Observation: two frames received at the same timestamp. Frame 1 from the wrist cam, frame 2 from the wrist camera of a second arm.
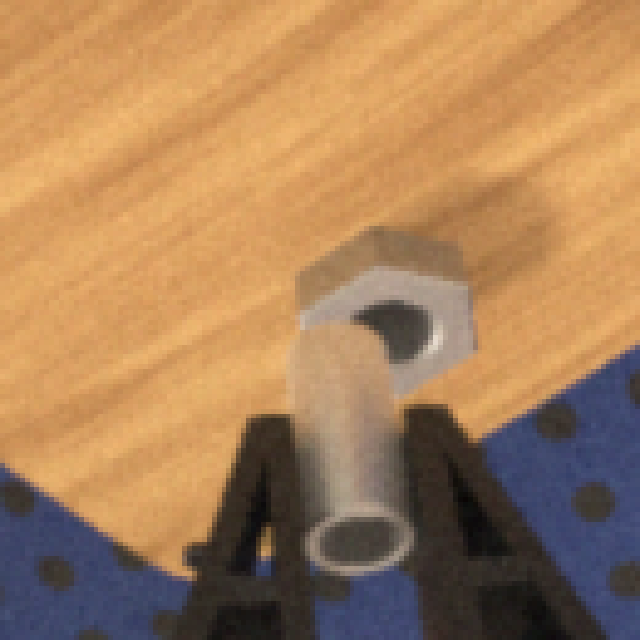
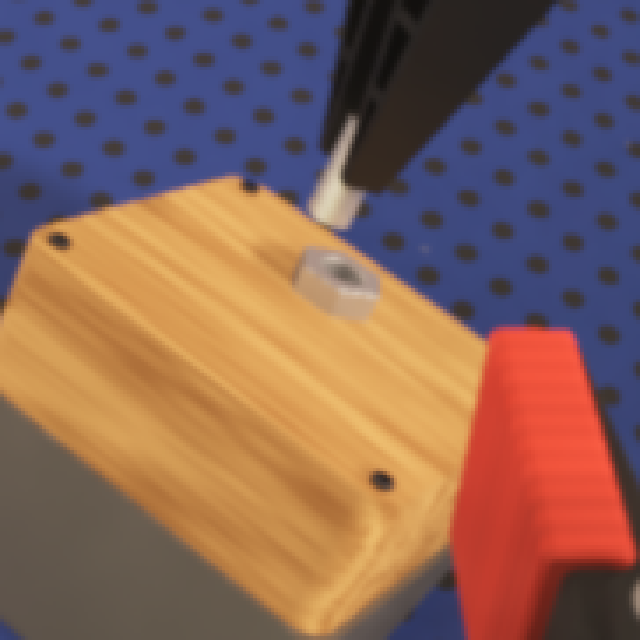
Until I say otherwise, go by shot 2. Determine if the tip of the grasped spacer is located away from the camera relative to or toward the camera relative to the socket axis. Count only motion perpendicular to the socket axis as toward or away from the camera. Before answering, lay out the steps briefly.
Shot 2: tip at x=328, y=215, socket at x=342, y=270
Shot 1: tip at x=335, y=357, socket at x=390, y=337
Let g be the gap along the axis, d the offset away from shot 2's camera, and s the offset to the right in shot 2
s ≈ -7.1 mm
In shot 2 it looks 8.1 mm out along the axis: 0.92 g + 0.4 d = 8.1
In shot 1 it looks -4.8 mm across the axis (right is positive): 0.78 d - 0.63 s = -4.8
Solving: g = 14.0 mm, d = -11.9 mm
Answer: toward
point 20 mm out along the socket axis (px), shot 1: x=417, y=494
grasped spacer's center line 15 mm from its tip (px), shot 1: x=352, y=490
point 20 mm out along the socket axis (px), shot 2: x=384, y=186
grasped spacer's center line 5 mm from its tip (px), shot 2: x=339, y=193
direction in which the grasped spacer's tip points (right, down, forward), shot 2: [-0.34, 0.74, 0.58]
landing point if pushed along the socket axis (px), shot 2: x=298, y=276
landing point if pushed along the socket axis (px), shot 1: x=320, y=248
